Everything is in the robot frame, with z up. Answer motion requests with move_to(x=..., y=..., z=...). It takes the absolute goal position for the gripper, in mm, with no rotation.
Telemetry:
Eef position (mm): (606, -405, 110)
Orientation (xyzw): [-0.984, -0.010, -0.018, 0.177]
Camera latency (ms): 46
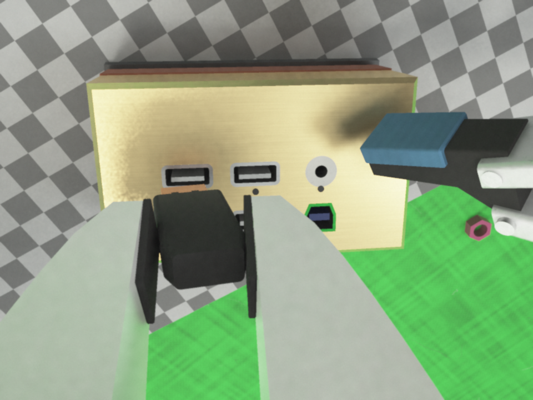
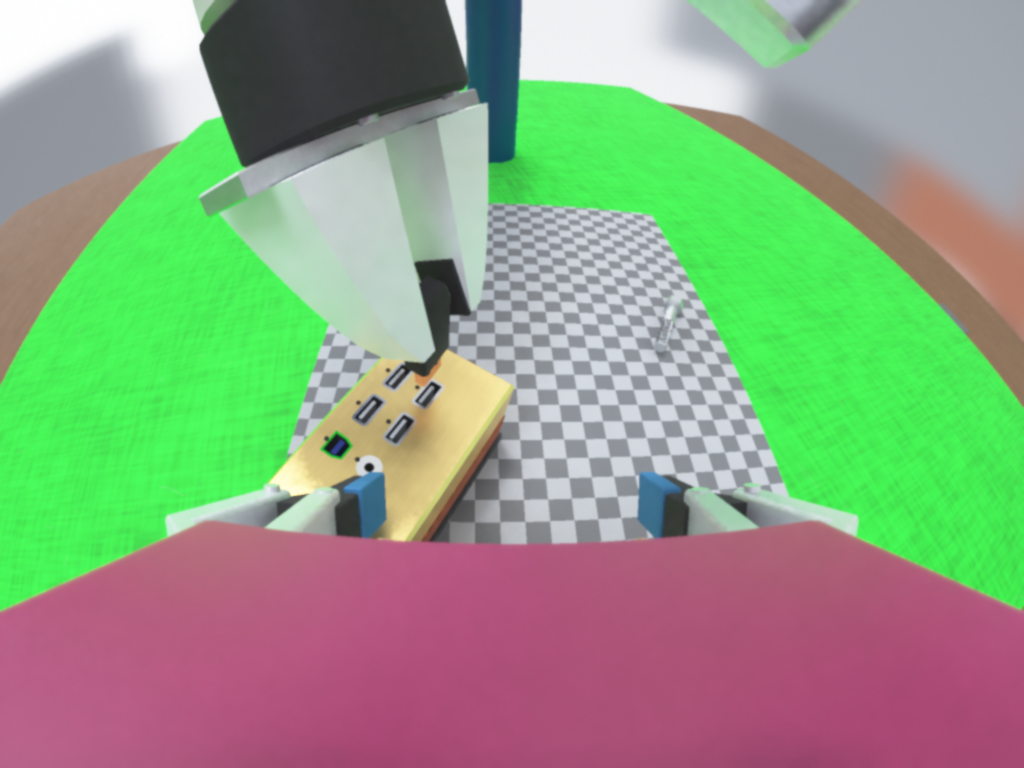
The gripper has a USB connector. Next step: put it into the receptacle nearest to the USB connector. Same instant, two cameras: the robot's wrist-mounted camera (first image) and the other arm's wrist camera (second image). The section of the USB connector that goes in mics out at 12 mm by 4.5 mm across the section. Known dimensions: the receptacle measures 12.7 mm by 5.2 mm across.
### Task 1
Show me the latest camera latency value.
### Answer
46 ms
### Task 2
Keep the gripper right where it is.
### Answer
move_to(x=606, y=-405, z=110)
